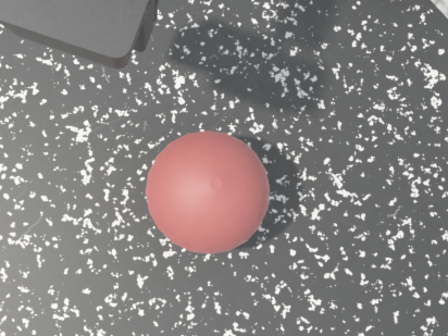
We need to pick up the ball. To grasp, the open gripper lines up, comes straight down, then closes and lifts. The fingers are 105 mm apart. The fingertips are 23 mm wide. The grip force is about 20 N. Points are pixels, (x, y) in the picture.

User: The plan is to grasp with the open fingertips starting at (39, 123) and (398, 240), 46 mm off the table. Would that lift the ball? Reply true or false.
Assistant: false
